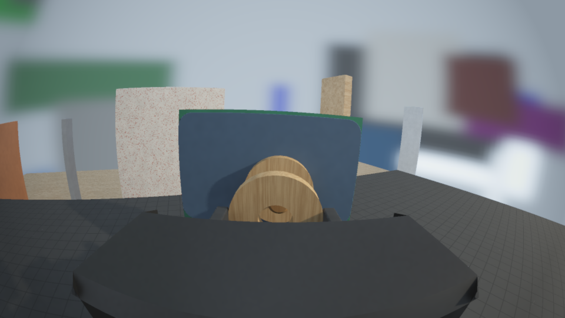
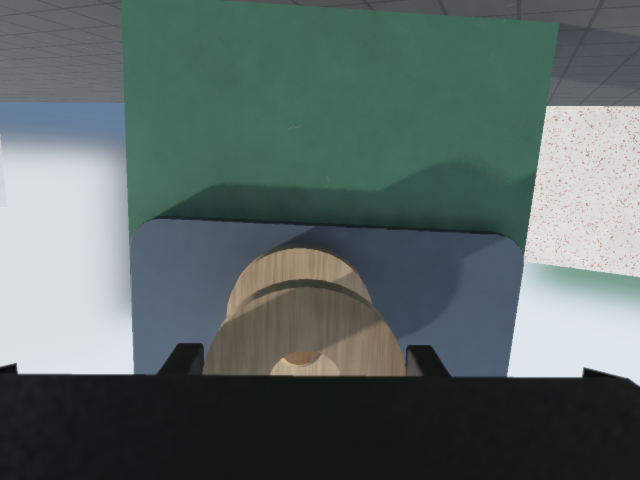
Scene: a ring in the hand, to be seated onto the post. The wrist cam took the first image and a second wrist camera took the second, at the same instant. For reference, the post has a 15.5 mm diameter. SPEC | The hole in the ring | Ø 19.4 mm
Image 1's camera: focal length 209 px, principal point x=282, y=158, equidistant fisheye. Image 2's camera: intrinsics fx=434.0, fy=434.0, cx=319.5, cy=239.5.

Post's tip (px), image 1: x=279, y=204
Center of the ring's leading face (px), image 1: x=275, y=213
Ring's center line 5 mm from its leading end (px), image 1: x=275, y=217
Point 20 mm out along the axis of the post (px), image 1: x=279, y=218
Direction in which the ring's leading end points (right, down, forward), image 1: [-0.01, -0.23, 0.97]
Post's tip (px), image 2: x=298, y=347
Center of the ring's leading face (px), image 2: x=305, y=370
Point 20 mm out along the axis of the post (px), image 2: x=297, y=381
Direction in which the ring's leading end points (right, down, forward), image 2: [-0.04, -0.17, 0.98]
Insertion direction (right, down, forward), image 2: [-0.03, -0.20, 0.98]
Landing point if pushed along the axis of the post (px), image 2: x=305, y=348
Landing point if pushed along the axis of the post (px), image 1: x=275, y=204

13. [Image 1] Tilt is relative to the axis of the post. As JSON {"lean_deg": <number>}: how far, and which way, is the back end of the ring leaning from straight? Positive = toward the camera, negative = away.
{"lean_deg": -2}

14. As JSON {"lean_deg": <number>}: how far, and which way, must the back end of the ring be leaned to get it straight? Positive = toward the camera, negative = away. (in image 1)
{"lean_deg": 2}

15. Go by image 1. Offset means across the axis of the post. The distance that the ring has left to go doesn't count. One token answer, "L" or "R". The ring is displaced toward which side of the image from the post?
L

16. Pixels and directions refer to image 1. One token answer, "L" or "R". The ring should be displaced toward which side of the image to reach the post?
R

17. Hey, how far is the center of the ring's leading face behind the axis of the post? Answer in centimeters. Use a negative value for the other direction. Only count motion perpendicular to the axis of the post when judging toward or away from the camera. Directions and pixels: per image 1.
-0.02

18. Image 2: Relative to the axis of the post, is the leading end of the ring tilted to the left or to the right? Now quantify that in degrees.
1° left

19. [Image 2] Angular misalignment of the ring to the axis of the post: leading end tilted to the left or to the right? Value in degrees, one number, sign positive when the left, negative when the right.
1
